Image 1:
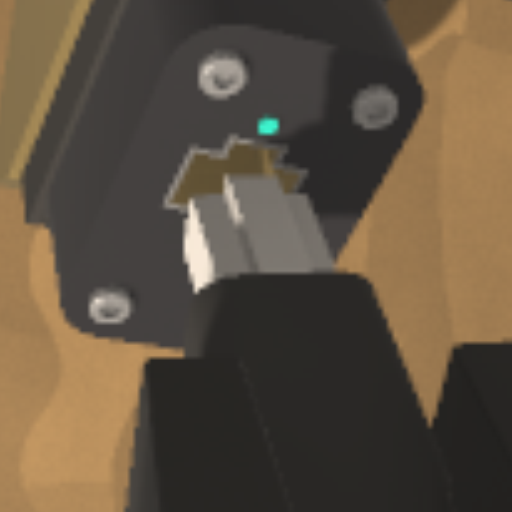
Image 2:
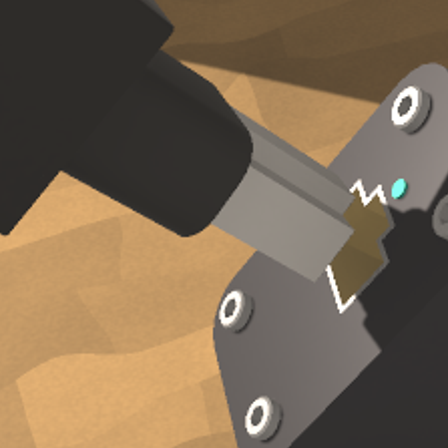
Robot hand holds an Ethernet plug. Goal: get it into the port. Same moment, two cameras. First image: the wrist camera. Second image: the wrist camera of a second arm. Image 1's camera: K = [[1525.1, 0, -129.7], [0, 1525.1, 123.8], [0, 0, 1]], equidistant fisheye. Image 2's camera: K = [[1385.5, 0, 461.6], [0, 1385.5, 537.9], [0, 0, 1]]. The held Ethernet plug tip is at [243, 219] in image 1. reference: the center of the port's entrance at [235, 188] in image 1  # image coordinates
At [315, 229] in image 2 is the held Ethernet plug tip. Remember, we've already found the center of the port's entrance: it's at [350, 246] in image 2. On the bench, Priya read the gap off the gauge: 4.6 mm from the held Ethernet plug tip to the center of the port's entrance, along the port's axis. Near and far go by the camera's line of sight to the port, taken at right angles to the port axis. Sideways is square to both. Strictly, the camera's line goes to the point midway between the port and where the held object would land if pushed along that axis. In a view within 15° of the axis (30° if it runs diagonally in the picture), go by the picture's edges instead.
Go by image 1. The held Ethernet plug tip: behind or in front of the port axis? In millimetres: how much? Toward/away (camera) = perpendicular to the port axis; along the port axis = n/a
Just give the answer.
0 mm
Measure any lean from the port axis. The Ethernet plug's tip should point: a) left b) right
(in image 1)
b
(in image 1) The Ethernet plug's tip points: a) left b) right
a
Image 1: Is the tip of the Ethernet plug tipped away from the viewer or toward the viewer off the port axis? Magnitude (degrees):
Away, 4 degrees
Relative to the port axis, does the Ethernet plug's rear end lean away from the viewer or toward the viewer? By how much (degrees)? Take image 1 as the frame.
Toward, 4 degrees
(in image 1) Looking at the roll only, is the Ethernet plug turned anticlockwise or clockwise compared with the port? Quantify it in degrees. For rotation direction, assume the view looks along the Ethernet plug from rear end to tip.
Anticlockwise, 14 degrees
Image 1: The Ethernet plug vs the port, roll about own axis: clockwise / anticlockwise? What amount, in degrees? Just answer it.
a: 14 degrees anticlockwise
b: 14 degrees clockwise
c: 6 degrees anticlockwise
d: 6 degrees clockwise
a
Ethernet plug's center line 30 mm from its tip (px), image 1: [316, 436]
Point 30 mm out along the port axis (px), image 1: [296, 415]
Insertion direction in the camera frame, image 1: [-0.01, -0.62, 0.78]
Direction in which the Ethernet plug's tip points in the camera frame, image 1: [-0.02, -0.55, 0.83]
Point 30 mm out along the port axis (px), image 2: [96, 124]
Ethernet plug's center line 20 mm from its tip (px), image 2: [157, 134]
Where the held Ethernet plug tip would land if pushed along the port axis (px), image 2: [350, 246]
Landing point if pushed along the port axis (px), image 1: [235, 188]
